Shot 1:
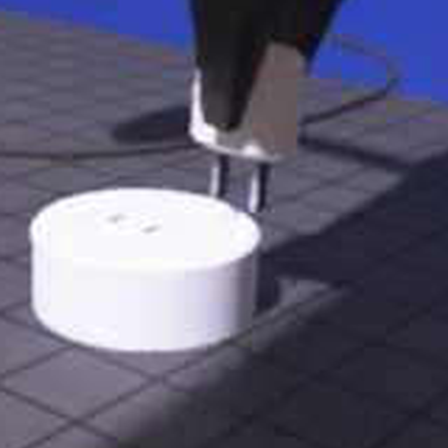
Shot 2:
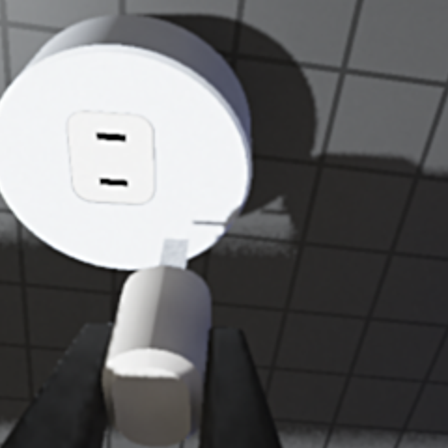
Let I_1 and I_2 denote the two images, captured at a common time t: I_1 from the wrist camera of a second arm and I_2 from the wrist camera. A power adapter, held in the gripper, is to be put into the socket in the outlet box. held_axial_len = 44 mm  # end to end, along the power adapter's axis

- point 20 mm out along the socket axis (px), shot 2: [95, 206]
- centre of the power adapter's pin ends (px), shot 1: [238, 204]
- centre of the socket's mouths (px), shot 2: [112, 160]
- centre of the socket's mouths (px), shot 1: [133, 223]
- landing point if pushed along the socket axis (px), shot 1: [236, 228]
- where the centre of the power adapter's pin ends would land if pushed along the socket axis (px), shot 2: [180, 241]

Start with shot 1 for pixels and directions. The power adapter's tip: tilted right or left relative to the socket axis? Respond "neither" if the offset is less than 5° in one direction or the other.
neither
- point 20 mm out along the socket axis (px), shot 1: [134, 154]

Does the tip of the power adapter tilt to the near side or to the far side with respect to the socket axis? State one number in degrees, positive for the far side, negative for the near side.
2

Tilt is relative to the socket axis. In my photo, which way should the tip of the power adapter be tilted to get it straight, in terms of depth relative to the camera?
Toward the camera
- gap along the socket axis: 7.1 mm
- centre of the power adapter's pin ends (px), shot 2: [177, 259]
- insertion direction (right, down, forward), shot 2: [-0.02, -0.54, 0.84]

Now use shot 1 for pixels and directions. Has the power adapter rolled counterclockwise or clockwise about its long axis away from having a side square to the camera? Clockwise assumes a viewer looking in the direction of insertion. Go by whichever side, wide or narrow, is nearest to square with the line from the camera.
clockwise
